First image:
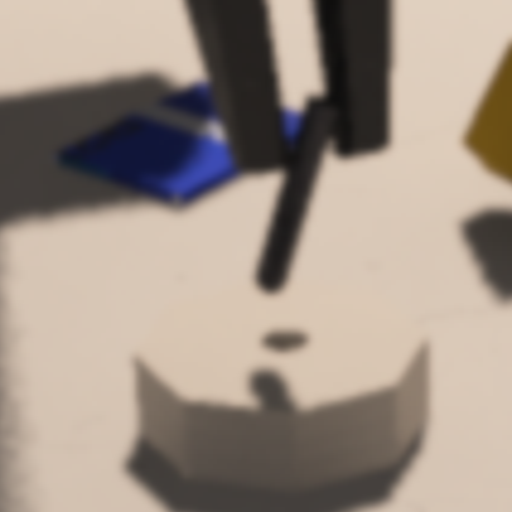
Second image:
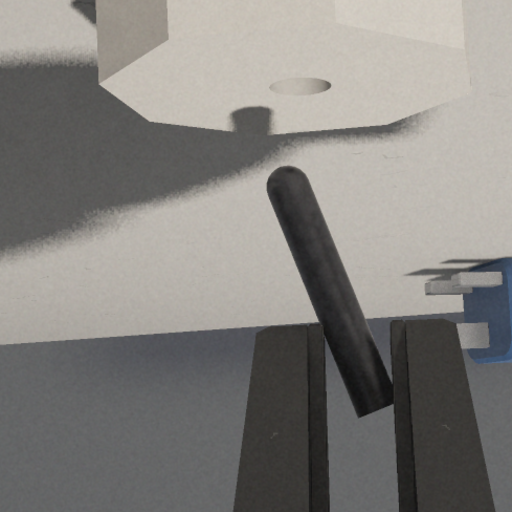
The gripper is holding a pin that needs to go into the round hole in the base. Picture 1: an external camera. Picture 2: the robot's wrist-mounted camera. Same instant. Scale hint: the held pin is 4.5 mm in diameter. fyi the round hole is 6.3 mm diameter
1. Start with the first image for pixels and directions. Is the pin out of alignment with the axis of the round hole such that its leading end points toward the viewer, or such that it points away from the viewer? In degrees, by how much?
Toward, 5.9°
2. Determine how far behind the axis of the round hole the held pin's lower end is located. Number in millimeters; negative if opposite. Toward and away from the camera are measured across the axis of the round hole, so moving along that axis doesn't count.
-1.9
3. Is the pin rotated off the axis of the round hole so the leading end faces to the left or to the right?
Left
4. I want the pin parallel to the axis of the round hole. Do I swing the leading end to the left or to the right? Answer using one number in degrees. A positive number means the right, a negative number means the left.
18.1
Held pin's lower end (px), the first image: (266, 292)
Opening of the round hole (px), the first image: (284, 340)
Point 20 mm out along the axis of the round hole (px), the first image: (278, 199)
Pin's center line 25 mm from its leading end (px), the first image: (319, 111)
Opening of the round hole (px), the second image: (300, 86)
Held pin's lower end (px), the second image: (280, 167)
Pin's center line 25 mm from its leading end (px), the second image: (372, 395)
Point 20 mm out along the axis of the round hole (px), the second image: (310, 282)
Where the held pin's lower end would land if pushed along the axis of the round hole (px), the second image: (276, 91)
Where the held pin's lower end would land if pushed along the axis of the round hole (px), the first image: (269, 348)
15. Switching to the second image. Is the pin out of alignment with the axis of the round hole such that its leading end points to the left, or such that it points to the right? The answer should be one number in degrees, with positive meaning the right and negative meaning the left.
-18.9
